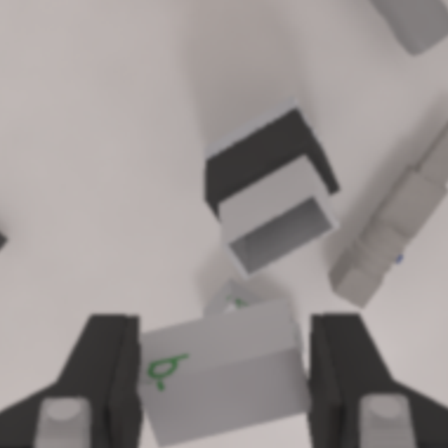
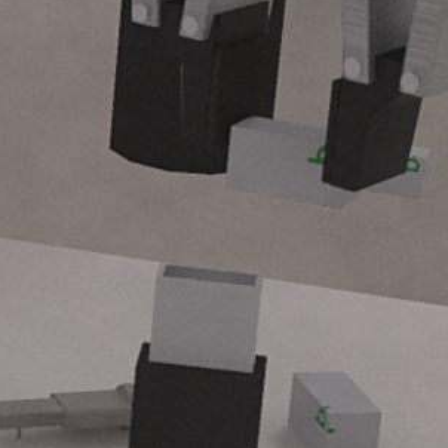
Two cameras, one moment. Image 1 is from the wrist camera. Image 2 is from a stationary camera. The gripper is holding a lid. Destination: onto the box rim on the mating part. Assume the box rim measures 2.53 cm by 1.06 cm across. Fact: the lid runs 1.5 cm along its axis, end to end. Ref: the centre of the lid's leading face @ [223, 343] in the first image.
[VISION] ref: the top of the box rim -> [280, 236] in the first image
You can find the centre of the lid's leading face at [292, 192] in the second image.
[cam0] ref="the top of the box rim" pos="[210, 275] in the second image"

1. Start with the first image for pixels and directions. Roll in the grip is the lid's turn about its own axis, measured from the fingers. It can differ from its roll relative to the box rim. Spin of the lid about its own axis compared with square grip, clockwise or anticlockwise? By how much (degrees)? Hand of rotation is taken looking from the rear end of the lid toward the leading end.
anticlockwise, 14 degrees
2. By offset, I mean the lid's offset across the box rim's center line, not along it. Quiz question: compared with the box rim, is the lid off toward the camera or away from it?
Away from it
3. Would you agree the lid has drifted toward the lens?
No
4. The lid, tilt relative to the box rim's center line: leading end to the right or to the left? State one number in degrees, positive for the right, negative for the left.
-1
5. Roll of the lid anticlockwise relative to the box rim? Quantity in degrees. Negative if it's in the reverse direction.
-17
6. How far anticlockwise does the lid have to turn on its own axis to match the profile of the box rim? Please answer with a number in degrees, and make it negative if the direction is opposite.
17
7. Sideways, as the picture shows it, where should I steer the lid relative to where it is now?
Further right
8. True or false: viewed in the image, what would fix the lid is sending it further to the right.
True
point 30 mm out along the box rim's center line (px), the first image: [295, 312]
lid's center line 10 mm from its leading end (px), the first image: [225, 378]
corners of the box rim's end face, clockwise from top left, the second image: [160, 262], [263, 274], [261, 287], [156, 276]
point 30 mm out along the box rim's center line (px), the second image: [221, 156]
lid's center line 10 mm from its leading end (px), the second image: [297, 152]
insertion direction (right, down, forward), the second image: [-0.06, 0.95, 0.32]
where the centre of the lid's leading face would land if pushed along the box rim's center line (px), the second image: [283, 278]
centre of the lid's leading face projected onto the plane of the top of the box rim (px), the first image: [221, 284]
